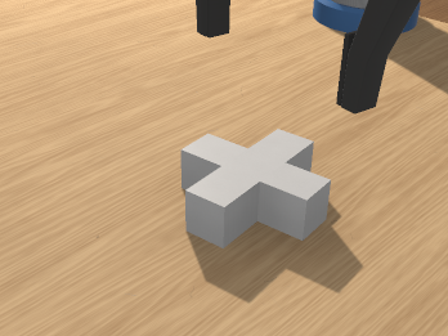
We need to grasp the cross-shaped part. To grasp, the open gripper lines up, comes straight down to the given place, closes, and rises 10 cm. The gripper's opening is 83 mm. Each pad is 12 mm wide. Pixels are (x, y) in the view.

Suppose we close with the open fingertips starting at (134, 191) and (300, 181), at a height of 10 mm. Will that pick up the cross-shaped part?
Yes.
